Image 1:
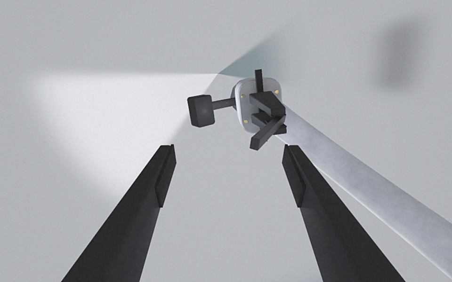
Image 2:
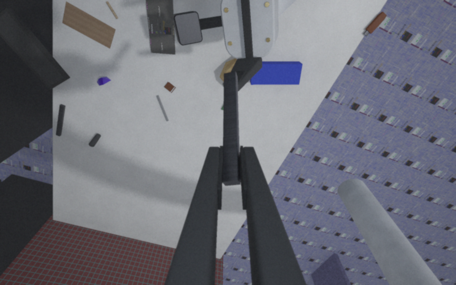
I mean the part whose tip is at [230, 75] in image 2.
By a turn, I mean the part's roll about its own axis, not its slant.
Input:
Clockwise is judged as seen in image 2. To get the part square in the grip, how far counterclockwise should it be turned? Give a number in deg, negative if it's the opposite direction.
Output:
-15
